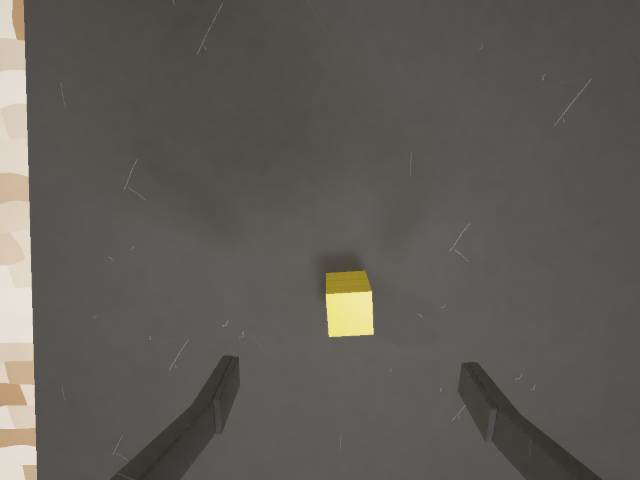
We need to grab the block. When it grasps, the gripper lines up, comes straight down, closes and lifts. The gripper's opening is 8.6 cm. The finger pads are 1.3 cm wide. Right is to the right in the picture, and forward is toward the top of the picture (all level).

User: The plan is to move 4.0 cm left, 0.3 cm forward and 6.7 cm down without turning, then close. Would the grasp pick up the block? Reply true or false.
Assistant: false
